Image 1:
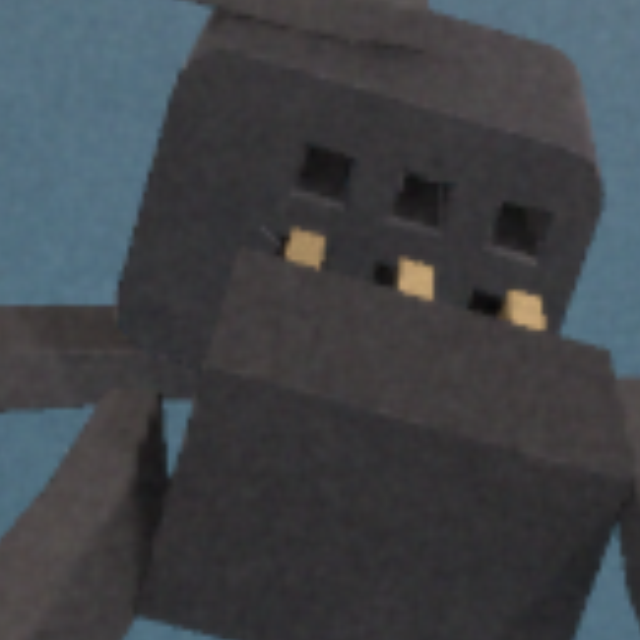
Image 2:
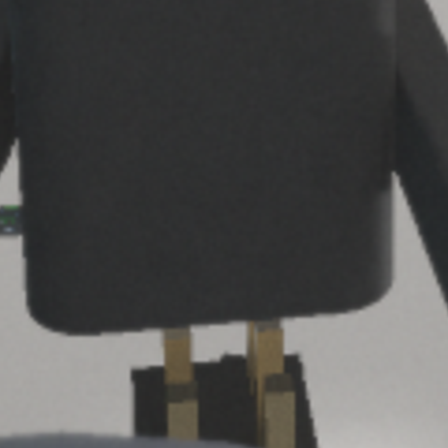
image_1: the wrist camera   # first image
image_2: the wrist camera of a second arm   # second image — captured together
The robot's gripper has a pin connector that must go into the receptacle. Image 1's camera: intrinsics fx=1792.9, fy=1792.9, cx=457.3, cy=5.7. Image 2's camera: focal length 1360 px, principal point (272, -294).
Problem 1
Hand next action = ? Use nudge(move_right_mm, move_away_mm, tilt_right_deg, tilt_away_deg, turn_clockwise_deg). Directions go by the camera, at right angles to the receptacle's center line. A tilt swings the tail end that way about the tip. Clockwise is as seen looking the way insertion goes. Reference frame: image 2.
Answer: nudge(-0.2, 0.4, 0, 0, 0)

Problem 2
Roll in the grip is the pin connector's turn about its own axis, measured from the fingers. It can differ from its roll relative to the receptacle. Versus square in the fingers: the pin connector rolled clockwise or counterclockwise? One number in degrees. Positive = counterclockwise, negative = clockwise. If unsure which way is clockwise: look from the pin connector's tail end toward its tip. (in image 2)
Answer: -18
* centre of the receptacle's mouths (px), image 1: (407, 248)
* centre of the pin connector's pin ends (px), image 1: (397, 327)
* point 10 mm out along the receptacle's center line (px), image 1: (404, 282)
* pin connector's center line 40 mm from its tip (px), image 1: (380, 528)
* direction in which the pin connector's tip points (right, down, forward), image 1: [0.00, -0.26, 0.97]
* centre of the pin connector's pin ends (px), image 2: (222, 326)
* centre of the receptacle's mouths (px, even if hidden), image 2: (216, 168)
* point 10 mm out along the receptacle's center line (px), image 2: (218, 238)
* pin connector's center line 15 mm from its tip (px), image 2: (225, 425)
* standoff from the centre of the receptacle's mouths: 22.5 mm
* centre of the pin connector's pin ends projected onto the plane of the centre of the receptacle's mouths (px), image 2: (218, 170)
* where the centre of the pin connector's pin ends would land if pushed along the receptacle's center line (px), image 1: (404, 246)

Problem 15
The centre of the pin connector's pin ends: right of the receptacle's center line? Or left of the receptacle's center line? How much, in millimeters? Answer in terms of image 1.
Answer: left, 0.4 mm
